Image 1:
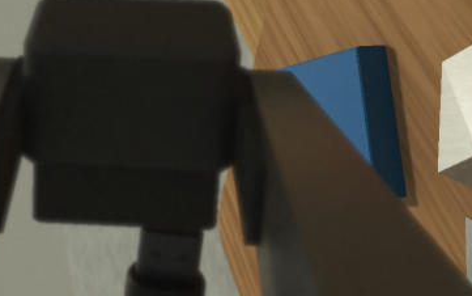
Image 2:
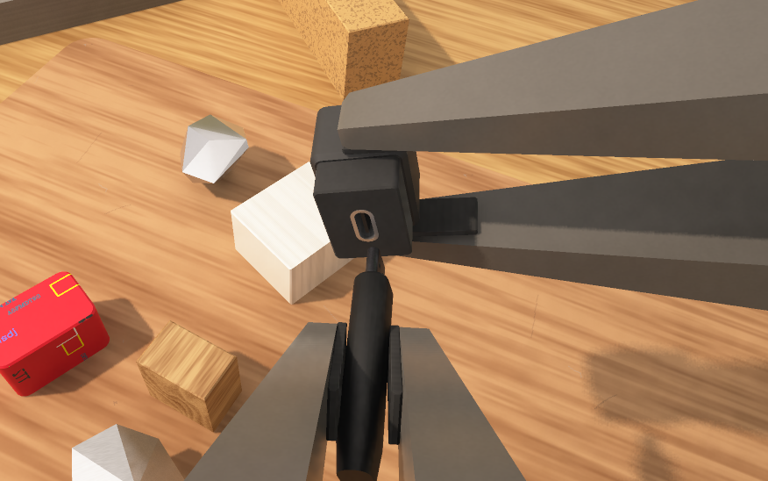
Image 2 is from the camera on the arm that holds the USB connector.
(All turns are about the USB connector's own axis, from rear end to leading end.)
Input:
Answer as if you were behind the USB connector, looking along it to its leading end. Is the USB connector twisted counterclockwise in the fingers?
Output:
yes

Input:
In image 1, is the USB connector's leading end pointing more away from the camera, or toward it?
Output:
toward
